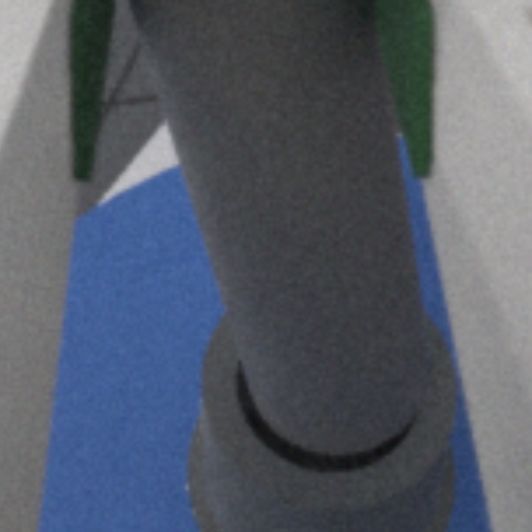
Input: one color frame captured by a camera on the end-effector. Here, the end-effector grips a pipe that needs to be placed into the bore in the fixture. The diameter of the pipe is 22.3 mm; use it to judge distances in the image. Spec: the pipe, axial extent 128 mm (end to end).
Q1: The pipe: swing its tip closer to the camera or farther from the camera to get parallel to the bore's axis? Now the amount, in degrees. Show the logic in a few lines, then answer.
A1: If it were straight, the pipe would be seen about 27° from end-on
It's seen about 26° from end-on
Its back end leans 27 - 26 = 1° closer to the camera, so its tip points farther from the camera
So: closer, 1°

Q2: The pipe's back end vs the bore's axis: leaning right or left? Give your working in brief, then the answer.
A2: Tip at (338, 364)
50 mm back along its center line: (287, 138)
If it were straight, that would be at (361, 130)
The difference has a component of 72.8 px left
At about 9.91 px/mm, that's 72.8 / 9.91 = 7.3 mm
Its back end leans asin(7.3 / 50) = 8° that way, so its tip points right
So: left
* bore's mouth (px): (328, 381)
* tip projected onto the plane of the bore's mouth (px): (337, 378)
